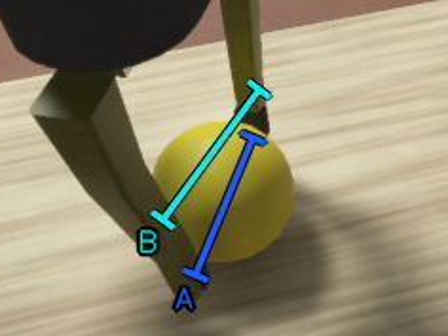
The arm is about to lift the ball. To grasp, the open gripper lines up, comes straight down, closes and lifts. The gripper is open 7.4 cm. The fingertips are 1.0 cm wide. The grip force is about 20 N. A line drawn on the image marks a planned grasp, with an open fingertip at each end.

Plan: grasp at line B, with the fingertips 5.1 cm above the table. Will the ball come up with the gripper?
No
